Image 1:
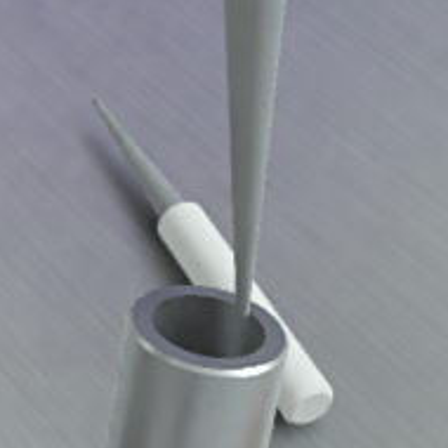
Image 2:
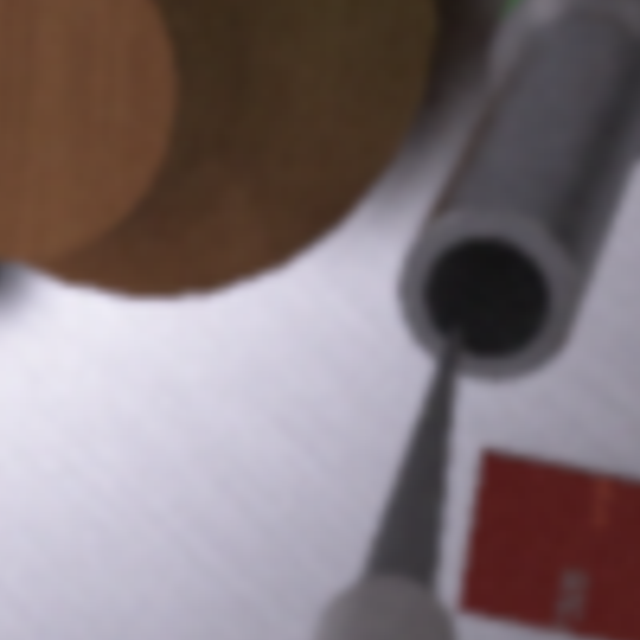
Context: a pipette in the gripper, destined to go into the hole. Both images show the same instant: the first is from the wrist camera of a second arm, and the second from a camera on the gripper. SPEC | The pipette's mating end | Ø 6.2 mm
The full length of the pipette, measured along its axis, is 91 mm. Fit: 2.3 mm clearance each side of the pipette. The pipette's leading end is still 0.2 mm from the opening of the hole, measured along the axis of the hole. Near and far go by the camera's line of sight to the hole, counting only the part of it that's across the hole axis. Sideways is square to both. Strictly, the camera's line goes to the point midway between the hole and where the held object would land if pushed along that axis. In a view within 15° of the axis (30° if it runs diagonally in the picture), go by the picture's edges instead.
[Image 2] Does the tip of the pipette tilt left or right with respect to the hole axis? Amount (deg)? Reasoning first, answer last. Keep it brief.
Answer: Tip at (454, 334)
30 mm back along its center line: (405, 552)
If it were straight, that would be at (348, 557)
The difference has a component of 49.5 px right
At about 14.06 px/mm, that's 49.5 / 14.06 = 3.5 mm
Its back end leans asin(3.5 / 30) = 7° that way, so its tip points left
Answer: Left, 7 degrees

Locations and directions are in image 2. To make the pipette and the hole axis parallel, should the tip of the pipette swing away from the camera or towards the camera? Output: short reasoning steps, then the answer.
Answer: If it were straight, the pipette would be seen about 32° from end-on
It's seen about 29° from end-on
Its back end leans 32 - 29 = 3° towards the camera, so its tip points away from the camera
Answer: Towards

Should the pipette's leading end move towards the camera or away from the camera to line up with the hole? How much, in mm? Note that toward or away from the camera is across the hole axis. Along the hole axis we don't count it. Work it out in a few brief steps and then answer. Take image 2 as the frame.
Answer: Image 2: tip at (454, 334), hole at (487, 297)
Image 1: tip at (242, 314), hole at (208, 325)
Let g be the gap along the axis, d the offset away from image 2's camera, and s the offset to the right in image 2
s ≈ -1.2 mm
In image 2 it looks 3.6 mm out along the axis: 0.52 g + 0.85 d = 3.6
In image 1 it looks 1.8 mm out along the axis: 0.86 g + 0.46 d + 0.25 s = 1.8
Solving: g = 0.3 mm, d = 4.1 mm
Answer: Towards, 4.1 mm

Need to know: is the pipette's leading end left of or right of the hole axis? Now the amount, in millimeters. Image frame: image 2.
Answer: Left, 1.2 mm
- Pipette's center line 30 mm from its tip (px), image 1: (253, 22)
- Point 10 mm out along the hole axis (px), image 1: (225, 234)
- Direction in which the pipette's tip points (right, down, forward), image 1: [0.05, 0.92, 0.39]
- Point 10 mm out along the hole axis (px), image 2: (457, 362)
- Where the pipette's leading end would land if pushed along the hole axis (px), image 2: (455, 332)
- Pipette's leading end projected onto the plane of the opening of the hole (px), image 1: (242, 316)

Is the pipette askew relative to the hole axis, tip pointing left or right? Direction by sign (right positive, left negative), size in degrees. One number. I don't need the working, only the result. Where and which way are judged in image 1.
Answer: +8

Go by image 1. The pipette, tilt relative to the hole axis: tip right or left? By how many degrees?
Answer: Right, 8 degrees
